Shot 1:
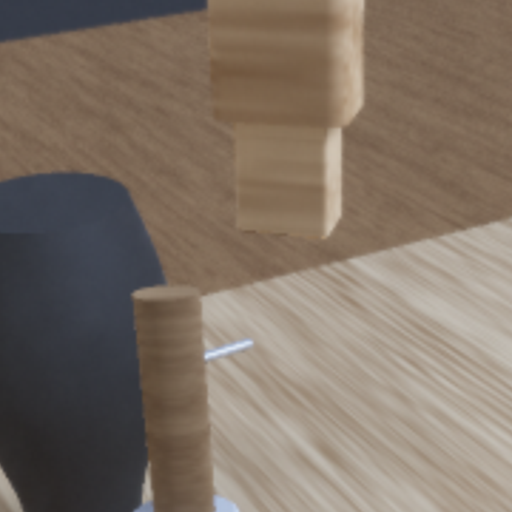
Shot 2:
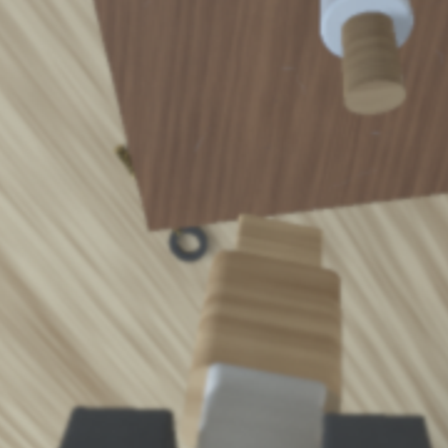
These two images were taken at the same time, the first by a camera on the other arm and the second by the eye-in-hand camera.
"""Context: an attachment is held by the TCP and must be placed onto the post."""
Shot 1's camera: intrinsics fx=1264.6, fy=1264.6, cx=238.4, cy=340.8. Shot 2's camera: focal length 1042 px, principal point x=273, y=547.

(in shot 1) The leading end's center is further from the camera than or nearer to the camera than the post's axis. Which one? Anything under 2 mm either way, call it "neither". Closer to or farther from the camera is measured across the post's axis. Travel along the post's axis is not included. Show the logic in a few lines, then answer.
Shot 1: leading end at x=289, y=223, post at x=166, y=292
Shot 2: leading end at x=277, y=246, post at x=375, y=97
Let g be the gap along the axis, d the offset away from shot 1's camera, and s the offset to the right in shot 1
s ≈ 15.9 mm
In shot 1 it looks 7.8 mm out along the axis: 0.91 g + 0.42 d - 0.02 s = 7.8
In shot 2 it looks 17.5 mm out along the axis: 0.32 g + 0.95 d - 0.02 s = 17.5
Solving: g = 0.3 mm, d = 18.7 mm
Answer: Further
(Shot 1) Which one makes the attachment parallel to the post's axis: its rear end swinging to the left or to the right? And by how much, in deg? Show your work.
Leading end at x=289, y=223
20 mm back along its center line: x=287, y=74
If it were straight, that would be at x=285, y=74
The difference has a component of 2.4 px to the right
At about 8.03 px/mm, that's 2.4 / 8.03 = 0.3 mm
Its rear end leans asin(0.3 / 20) = 1° that way, so its leading end points to the left
Answer: 1° left
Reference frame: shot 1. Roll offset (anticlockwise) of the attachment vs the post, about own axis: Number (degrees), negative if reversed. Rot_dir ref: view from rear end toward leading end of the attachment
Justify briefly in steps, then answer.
Across its leading end, its midline runs from x=245, y=219 to x=334, y=227
Matched to the post, that would run from x=243, y=225 to x=336, y=221
So it's rolled about 19° clockwise
Answer: -19
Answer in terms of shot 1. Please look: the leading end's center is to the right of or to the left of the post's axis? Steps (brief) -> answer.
Leading end at x=289, y=223, post at x=166, y=292
Gap along the axis ≈ 0.2 mm
Pushed straight on, it lands at x=289, y=225
Its miss has a component of 126.7 px to the right
Scale that way ≈ 7.98 px/mm
Offset = 126.7 / 7.98 = 15.9 mm
Answer: Right
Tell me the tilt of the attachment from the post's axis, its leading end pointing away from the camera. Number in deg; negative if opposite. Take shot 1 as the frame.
0
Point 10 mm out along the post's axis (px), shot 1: x=159, y=214
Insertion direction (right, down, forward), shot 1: [0.05, 0.89, 0.46]
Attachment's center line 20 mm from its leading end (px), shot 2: x=270, y=316
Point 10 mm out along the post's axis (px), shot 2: x=378, y=125
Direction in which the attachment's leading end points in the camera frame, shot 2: [0.05, -0.67, 0.74]
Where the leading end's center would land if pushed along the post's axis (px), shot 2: x=277, y=245
